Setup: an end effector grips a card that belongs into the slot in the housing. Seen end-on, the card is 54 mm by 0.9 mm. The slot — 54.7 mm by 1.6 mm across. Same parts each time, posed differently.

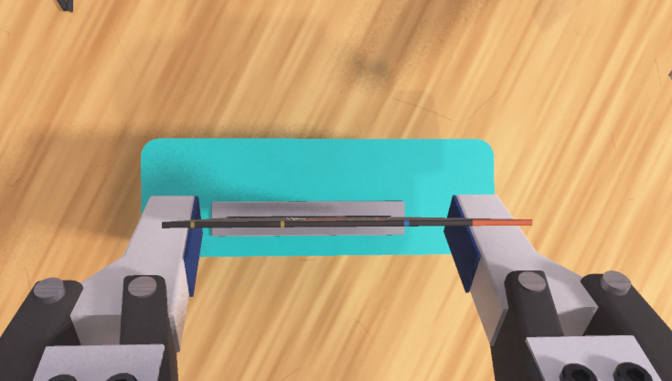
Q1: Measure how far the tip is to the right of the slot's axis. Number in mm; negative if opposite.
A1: 0

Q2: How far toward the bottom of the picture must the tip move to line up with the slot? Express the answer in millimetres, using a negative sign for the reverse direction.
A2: 0

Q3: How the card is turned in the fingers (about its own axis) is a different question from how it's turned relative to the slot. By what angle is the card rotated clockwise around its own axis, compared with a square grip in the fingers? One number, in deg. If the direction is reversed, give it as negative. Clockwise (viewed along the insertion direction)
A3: 0

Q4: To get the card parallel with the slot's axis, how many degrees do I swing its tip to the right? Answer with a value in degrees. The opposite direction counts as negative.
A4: 0

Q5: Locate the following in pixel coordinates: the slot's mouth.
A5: (309, 218)

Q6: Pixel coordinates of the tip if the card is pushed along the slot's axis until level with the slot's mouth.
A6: (309, 218)

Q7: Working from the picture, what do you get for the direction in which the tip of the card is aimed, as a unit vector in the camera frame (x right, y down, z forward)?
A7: [-0.06, -0.01, 1.00]

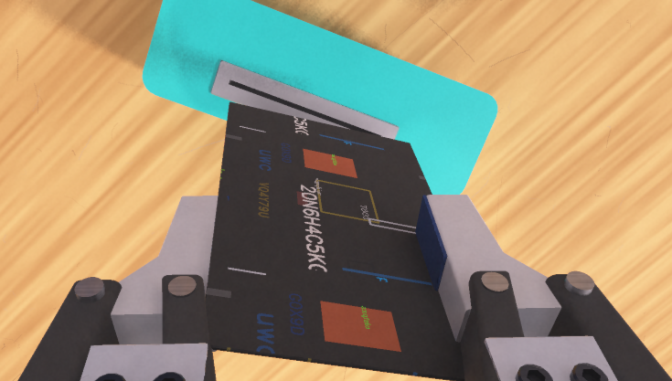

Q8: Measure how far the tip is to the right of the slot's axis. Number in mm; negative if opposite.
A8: 3

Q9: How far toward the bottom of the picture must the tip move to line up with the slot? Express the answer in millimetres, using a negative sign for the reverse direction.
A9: -2

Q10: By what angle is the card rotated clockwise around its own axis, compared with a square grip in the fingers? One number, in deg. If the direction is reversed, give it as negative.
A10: 14

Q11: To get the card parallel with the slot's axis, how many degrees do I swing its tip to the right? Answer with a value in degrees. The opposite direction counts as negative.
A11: 0

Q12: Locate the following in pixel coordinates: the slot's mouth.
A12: (306, 110)

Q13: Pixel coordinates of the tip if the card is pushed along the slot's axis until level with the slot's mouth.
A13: (314, 115)

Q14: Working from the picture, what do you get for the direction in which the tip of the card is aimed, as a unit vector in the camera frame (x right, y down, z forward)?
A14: [-0.06, -0.60, 0.80]

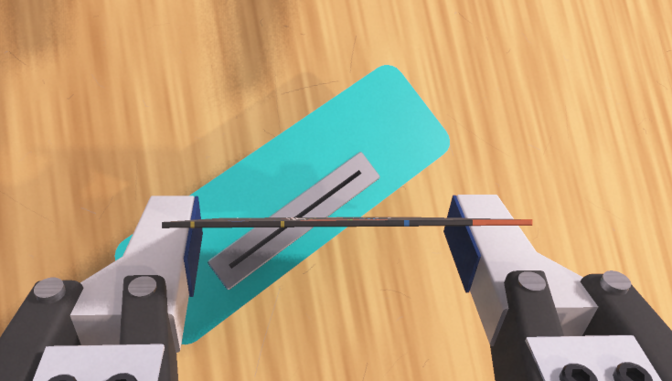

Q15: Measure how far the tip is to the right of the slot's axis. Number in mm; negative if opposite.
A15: 2

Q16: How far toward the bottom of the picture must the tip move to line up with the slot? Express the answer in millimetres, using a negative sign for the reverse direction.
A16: -3

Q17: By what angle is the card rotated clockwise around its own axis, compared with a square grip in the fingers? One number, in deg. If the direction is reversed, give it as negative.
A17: 0

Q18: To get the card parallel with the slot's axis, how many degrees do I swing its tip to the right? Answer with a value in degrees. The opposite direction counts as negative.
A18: -6

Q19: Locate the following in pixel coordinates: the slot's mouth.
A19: (297, 217)

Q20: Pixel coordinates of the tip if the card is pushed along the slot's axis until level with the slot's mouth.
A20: (303, 226)

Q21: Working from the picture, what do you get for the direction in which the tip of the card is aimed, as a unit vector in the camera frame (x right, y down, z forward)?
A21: [-0.06, -0.01, 1.00]

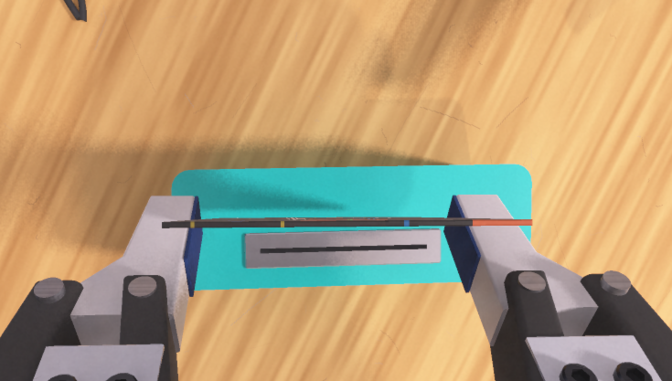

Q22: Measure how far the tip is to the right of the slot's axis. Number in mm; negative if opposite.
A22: -11

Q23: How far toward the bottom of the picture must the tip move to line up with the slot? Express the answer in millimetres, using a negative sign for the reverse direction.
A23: 11

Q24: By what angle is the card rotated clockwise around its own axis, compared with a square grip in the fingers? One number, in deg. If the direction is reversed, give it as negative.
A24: 0

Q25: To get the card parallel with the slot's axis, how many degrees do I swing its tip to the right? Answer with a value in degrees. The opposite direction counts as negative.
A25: 0

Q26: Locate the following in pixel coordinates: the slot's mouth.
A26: (344, 248)

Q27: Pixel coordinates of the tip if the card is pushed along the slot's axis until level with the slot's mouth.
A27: (309, 215)

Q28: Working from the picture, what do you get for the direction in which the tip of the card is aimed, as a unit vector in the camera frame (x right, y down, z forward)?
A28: [-0.06, -0.01, 1.00]

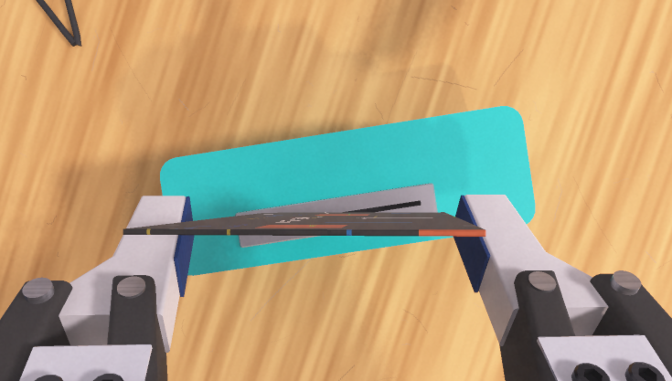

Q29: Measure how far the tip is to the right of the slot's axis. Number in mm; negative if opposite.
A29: 5

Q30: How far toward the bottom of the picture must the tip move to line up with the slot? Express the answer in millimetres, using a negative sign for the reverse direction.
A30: 1

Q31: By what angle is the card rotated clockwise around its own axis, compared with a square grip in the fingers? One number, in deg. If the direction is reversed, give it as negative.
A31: 0

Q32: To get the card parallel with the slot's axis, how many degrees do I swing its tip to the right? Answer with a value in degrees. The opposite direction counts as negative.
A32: -8

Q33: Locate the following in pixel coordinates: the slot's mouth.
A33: (335, 215)

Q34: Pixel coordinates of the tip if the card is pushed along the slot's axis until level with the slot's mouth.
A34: (350, 213)

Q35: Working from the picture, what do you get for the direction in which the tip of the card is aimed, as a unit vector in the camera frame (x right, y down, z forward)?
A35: [0.18, -0.04, 0.98]

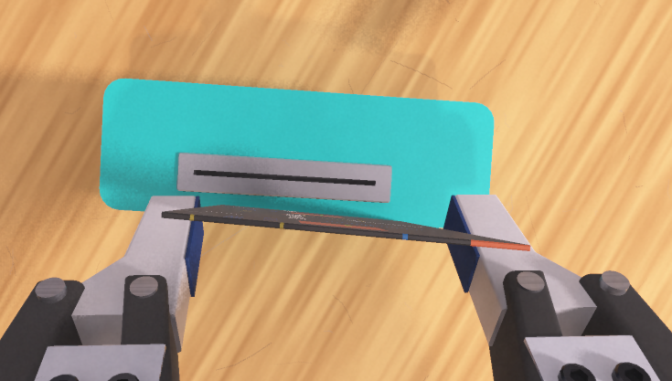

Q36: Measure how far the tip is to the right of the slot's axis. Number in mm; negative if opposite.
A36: 8

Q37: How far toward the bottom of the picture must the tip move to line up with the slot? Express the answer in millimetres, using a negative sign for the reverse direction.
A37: -11

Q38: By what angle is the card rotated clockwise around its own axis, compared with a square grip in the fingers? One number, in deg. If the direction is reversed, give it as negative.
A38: 6

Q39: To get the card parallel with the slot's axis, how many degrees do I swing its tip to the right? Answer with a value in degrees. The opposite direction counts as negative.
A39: 0

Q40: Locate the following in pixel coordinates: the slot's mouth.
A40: (285, 177)

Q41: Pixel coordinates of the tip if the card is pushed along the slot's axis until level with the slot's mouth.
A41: (312, 214)

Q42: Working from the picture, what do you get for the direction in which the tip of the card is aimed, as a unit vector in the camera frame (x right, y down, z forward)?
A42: [-0.05, -0.04, 1.00]

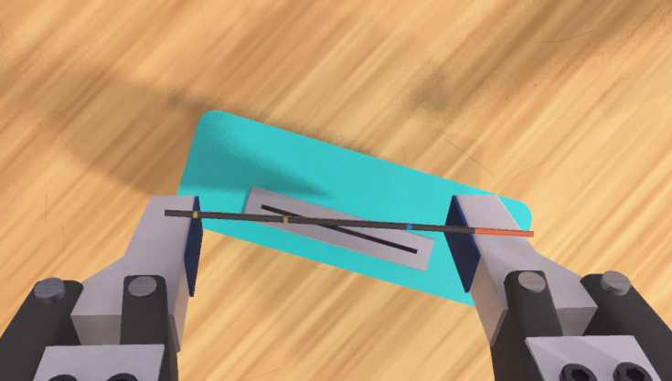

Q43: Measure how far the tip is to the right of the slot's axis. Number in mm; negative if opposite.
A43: -11

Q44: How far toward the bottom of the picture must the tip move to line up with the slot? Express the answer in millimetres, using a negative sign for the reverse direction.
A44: 4

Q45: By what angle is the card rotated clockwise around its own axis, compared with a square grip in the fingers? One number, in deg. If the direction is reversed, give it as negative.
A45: 4

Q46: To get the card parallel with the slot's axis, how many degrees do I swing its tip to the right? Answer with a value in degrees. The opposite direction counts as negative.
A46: 0

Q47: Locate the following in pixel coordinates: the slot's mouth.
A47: (339, 229)

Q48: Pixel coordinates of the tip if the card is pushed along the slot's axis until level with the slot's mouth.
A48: (306, 218)

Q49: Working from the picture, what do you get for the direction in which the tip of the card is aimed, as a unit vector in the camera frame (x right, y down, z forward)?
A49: [-0.07, -0.01, 1.00]

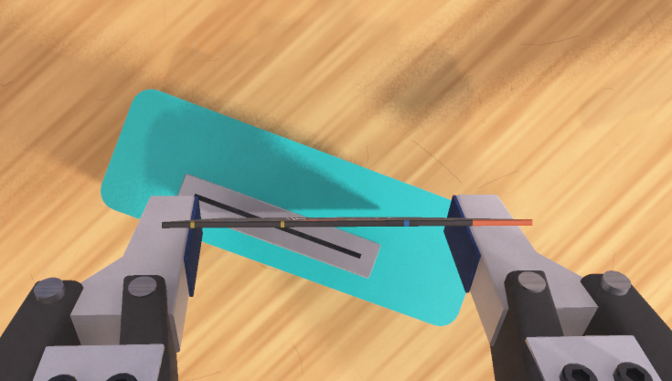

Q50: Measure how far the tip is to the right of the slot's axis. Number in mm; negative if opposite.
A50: 10

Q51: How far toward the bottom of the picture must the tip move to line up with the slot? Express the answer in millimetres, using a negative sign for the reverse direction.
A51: 2

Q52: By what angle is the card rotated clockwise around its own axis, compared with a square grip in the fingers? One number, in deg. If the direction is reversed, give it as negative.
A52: 0

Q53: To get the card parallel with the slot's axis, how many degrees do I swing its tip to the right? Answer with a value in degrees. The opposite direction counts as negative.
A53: 0

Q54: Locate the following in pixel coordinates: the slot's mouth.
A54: (278, 226)

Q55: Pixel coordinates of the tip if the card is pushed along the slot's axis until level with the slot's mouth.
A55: (311, 218)

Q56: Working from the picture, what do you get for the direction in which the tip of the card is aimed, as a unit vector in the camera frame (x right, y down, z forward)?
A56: [-0.06, -0.01, 1.00]
